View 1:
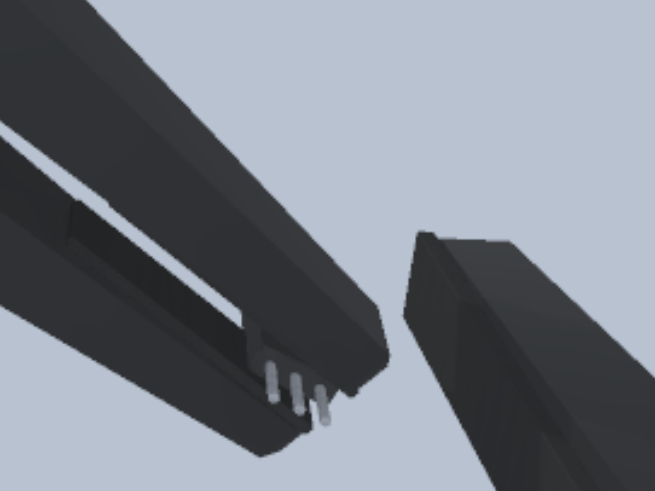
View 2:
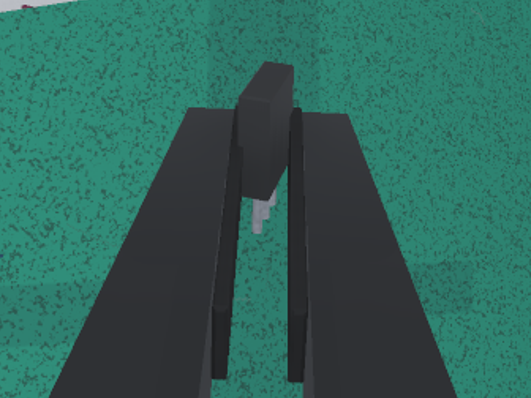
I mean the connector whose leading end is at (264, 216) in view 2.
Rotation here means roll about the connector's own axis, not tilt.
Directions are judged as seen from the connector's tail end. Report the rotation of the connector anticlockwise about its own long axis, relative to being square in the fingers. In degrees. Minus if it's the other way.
-15.9

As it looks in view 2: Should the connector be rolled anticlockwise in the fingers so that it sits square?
yes

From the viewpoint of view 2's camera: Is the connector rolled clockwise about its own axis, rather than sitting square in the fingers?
yes

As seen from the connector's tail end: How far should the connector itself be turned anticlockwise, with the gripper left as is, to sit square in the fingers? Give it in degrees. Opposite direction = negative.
15.9
